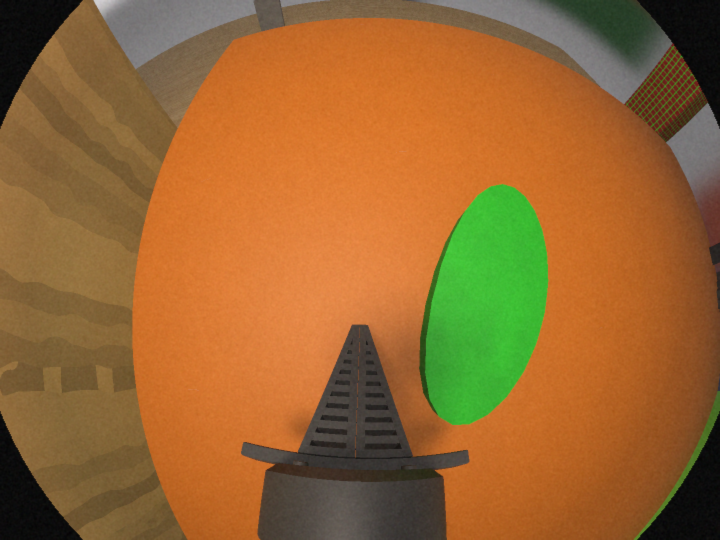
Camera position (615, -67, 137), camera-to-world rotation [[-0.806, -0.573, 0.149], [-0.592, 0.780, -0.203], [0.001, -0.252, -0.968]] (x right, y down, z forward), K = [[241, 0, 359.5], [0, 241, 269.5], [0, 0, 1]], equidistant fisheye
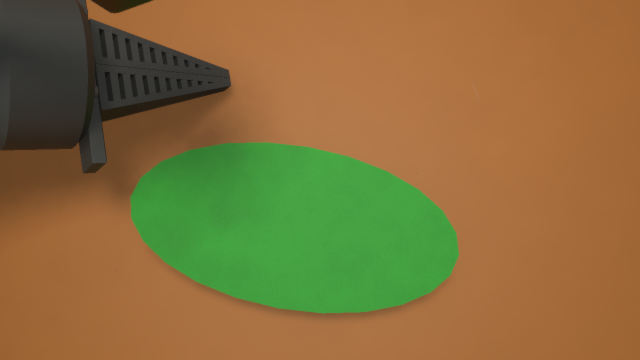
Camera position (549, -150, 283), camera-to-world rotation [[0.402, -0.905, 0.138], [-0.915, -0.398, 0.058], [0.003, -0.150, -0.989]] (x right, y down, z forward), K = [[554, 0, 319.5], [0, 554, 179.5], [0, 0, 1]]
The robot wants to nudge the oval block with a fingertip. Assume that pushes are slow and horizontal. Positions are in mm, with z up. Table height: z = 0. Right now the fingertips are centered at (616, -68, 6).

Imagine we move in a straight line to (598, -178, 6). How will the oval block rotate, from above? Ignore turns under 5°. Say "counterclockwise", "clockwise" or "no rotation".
clockwise

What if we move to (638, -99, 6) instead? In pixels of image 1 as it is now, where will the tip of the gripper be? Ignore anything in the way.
(360, 262)

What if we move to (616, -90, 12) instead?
(384, 295)
